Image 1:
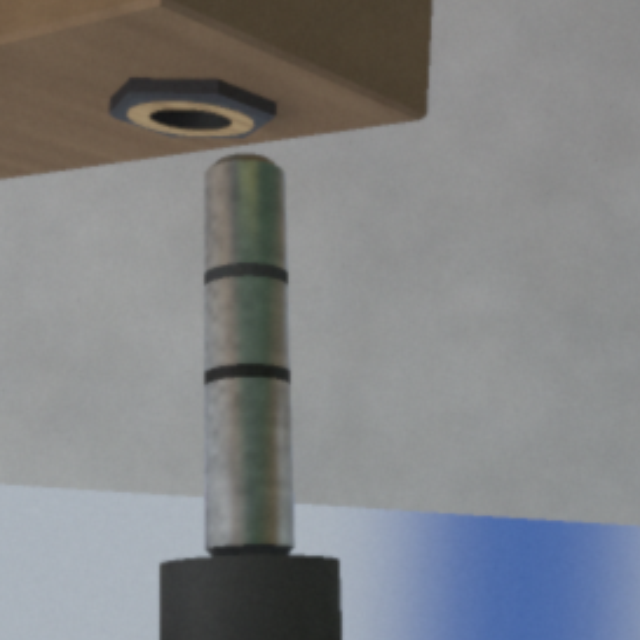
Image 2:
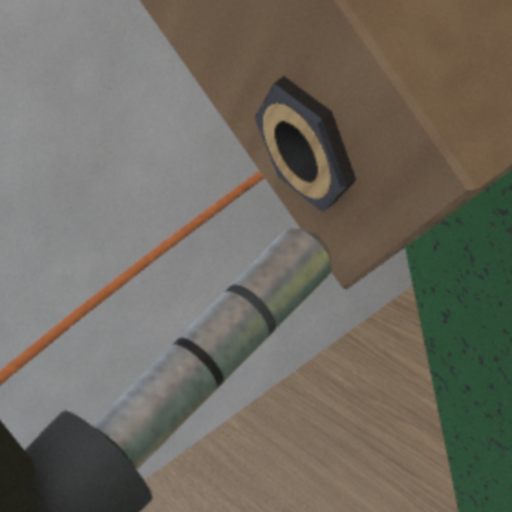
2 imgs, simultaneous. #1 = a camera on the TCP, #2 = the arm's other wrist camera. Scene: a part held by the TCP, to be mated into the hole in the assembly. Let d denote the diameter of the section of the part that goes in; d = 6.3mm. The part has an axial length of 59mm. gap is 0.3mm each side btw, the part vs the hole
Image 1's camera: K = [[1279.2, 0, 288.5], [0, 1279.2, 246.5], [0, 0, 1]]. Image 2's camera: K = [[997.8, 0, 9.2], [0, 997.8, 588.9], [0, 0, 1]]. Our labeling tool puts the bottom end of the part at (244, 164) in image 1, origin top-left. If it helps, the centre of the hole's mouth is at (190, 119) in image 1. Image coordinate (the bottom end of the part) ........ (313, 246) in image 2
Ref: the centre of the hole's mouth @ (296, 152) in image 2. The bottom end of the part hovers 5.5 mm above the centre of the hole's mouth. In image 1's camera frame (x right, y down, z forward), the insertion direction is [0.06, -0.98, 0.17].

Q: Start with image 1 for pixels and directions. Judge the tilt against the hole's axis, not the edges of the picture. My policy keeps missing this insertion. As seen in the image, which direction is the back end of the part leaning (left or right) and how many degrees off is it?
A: Right, 4 degrees
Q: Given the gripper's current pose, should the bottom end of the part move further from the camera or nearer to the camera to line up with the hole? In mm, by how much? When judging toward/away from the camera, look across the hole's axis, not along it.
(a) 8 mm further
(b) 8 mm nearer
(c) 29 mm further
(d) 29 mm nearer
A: a
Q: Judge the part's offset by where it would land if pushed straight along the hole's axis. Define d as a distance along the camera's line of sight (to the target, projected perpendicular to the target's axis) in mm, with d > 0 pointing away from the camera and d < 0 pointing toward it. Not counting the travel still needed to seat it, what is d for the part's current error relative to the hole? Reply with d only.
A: -8
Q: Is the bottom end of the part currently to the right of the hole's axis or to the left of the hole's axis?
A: Right
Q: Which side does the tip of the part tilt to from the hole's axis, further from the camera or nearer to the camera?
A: Further
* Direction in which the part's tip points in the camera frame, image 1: [-0.02, -0.95, 0.31]
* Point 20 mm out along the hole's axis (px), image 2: (139, 266)
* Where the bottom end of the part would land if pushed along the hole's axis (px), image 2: (357, 214)
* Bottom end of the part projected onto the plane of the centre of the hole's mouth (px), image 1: (249, 96)
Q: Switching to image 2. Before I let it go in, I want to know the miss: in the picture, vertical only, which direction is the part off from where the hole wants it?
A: Down
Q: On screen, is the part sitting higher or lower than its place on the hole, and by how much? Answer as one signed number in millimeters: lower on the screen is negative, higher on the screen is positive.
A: -9 mm
